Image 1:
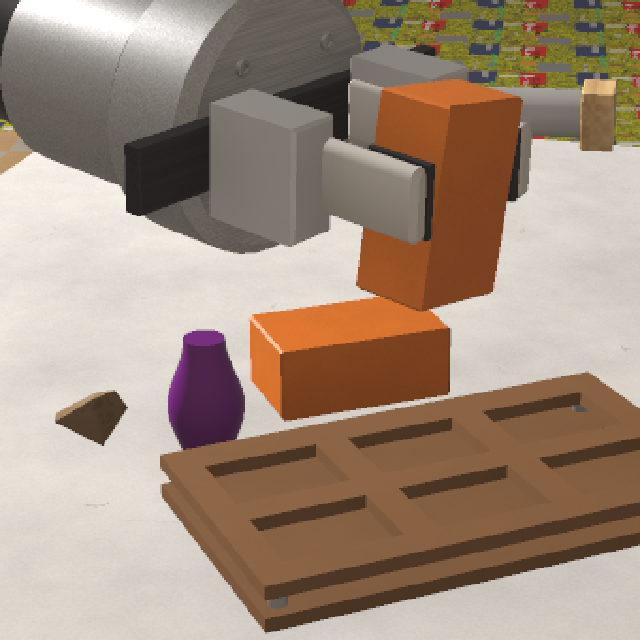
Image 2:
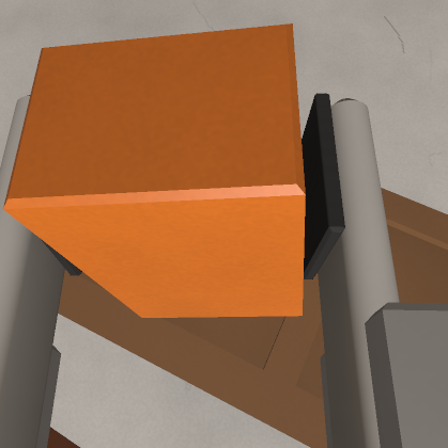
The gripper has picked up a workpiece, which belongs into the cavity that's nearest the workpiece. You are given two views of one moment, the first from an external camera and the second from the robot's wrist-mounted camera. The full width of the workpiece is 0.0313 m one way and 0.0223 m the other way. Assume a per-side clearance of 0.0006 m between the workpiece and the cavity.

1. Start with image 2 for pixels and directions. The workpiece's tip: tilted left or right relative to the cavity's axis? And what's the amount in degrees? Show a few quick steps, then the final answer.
Tip at (221, 262)
50 mm back along its center line: (163, 129)
If it were straight, that would be at (218, 149)
The difference has a component of 56.0 px left
At about 8.65 px/mm, that's 56.0 / 8.65 = 6.5 mm
Its back end leans asin(6.5 / 50) = 7° that way, so its tip points right
So: Right, 7 degrees
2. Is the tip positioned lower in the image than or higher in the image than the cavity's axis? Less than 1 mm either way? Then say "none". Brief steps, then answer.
Tip at (221, 262), cavity at (227, 304)
Gap along the axis ≈ 44.8 mm
Pushed straight in, it lands at (222, 302)
Its miss has a component of 1.3 px up in the image
Scale that way ≈ 3.52 px/mm
Offset = 1.3 / 3.52 = 0.4 mm
So: none
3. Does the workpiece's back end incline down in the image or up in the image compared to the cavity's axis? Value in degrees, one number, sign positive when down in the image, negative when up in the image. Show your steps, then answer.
Tip at (221, 262)
50 mm back along its center line: (163, 129)
If it were straight, that would be at (218, 149)
The difference has a component of 23.0 px up in the image
At about 7.58 px/mm, that's 23.0 / 7.58 = 3.0 mm
Its back end leans asin(3.0 / 50) = 3° that way, so its tip points down in the image
So: -3
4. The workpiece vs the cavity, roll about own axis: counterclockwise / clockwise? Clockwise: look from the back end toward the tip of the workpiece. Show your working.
Across its tip, its midline runs from (151, 264) to (294, 260)
Matched to the cavity, that would run from (160, 236) to (289, 291)
So it's rolled about 25° counterclockwise
So: Counterclockwise
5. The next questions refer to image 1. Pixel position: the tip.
(424, 291)
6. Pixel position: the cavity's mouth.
(418, 444)
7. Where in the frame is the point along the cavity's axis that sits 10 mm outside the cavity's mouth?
(419, 411)
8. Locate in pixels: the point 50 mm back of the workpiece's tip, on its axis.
(451, 108)
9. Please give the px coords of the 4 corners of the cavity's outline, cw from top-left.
(347, 438), (452, 417), (491, 450), (383, 473)
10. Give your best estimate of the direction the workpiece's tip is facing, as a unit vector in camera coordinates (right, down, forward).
[-0.12, 0.95, 0.30]
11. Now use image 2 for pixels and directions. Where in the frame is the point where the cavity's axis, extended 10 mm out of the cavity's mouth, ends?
(228, 297)
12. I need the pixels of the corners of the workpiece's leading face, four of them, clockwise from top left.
(155, 219), (292, 213), (297, 312), (147, 314)
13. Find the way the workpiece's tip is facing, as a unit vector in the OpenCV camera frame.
[0.15, 0.46, 0.87]
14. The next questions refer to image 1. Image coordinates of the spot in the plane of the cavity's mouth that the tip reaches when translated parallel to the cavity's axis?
(423, 443)
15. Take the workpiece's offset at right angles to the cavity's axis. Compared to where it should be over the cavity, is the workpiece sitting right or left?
right
